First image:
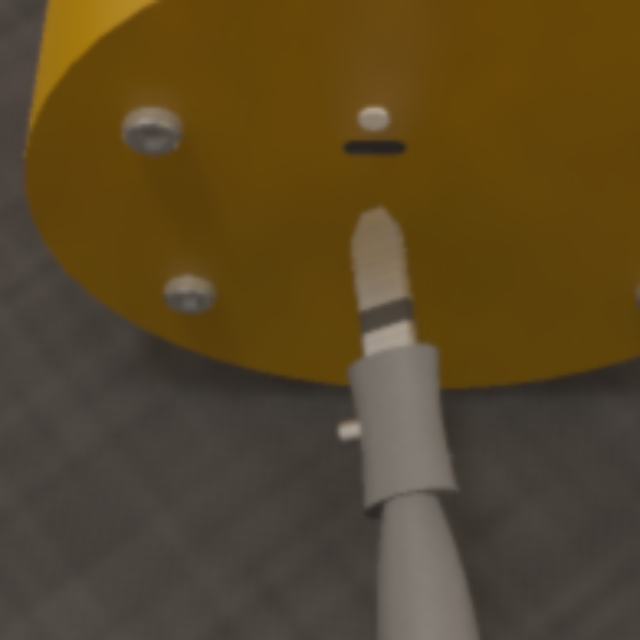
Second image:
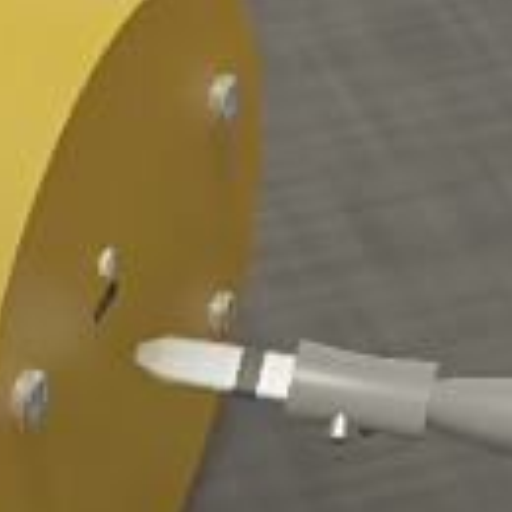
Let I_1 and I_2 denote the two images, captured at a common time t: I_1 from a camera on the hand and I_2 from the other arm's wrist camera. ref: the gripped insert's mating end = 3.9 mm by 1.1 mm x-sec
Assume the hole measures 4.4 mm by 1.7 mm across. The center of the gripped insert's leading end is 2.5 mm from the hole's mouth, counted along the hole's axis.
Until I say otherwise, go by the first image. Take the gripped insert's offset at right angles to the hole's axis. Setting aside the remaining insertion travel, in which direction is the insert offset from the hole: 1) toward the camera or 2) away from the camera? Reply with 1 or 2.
2
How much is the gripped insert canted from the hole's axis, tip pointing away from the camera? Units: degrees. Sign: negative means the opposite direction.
0
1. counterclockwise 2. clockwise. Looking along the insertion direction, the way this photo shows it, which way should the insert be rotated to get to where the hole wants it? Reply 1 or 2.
2
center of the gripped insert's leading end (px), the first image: (372,211)
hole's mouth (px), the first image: (374,147)
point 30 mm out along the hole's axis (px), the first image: (373,557)
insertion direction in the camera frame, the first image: [0.00, -0.94, 0.34]
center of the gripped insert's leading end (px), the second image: (137,354)
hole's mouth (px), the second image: (106,301)
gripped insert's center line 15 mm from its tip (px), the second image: (331,386)
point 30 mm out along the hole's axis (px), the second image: (496,398)
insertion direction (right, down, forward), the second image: [-0.92, -0.26, 0.30]
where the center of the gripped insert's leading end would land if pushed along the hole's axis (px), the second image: (107,346)
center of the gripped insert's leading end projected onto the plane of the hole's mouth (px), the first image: (372,182)
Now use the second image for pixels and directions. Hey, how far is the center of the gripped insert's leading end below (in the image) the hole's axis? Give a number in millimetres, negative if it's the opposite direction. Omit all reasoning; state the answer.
3.2
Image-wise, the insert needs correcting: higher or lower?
Higher
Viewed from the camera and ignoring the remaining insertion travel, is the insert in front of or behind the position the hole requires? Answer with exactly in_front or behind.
behind
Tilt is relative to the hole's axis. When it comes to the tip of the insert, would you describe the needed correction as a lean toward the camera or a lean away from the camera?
Away
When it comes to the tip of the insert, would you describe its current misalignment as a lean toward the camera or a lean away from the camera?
Toward
